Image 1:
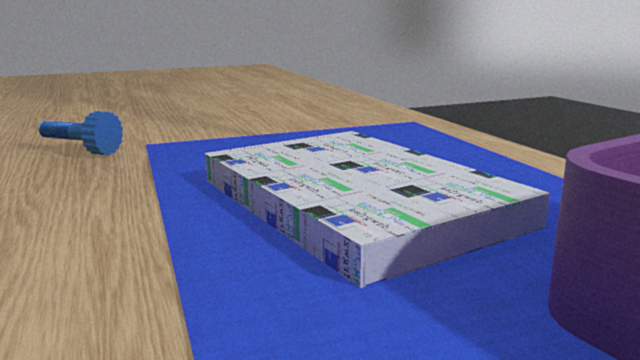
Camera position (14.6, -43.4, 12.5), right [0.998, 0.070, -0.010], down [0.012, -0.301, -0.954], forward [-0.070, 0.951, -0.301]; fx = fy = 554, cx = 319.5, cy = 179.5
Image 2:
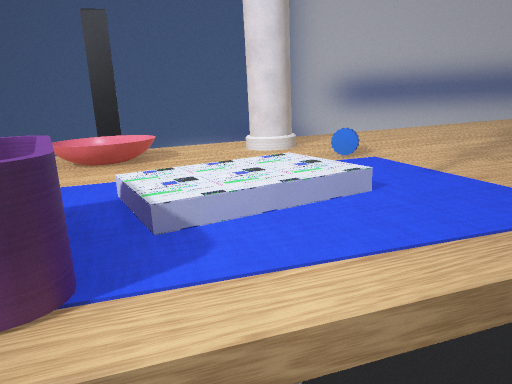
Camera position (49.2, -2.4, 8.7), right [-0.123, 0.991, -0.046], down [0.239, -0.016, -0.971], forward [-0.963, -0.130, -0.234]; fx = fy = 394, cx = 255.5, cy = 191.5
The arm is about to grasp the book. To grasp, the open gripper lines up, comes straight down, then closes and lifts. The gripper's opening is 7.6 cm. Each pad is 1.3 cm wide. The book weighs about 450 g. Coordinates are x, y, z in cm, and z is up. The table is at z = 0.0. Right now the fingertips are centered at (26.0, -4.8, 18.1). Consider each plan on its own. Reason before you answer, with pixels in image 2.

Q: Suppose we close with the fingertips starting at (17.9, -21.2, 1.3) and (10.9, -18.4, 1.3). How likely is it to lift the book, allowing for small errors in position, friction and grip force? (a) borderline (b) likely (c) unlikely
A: Open fingertips: (89, 191) and (151, 175)
Their height above the table: 1.3 cm
Way in: clear.
The fingers overlap it by 0.9 cm from their tips.
They meet a corner or a slope.
That's too steep for friction to hold.
Answer: c

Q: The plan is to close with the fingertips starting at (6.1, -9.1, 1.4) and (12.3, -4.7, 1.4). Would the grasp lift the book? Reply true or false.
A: Open fingertips: (246, 164) and (283, 174)
Their height above the table: 1.4 cm
Way in: a finger hits the book at (289, 165).
Answer: false
